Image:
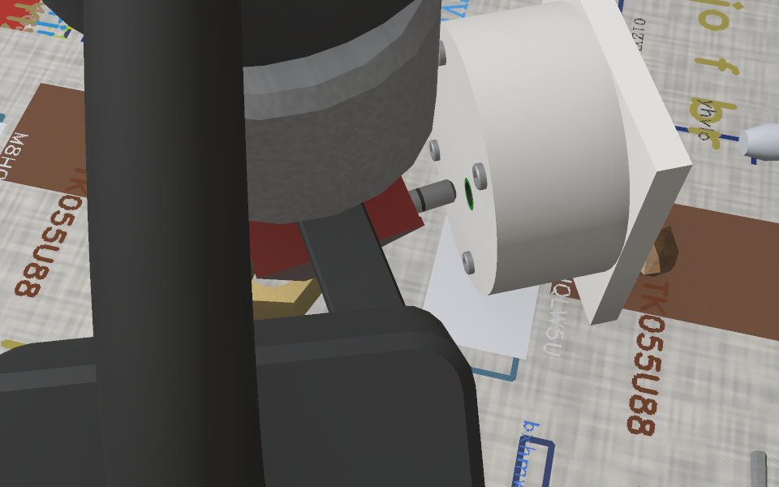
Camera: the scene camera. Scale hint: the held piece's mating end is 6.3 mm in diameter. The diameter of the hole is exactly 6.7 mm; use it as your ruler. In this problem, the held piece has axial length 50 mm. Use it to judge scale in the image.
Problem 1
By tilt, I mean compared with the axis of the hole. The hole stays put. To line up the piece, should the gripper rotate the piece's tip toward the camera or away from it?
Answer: Rotate the tip 4° toward the camera.

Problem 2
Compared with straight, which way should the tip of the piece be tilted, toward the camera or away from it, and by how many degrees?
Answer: Toward the camera, 4°

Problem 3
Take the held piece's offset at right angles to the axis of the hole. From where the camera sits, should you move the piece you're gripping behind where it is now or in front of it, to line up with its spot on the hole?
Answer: In front
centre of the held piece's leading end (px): (453, 189)
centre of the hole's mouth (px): (469, 194)
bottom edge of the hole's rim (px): (471, 206)
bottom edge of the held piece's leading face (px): (455, 197)
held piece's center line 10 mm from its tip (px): (417, 200)
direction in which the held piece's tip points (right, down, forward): [0.94, -0.30, 0.16]
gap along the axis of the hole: 3.3 mm
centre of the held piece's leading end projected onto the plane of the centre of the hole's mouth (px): (465, 187)
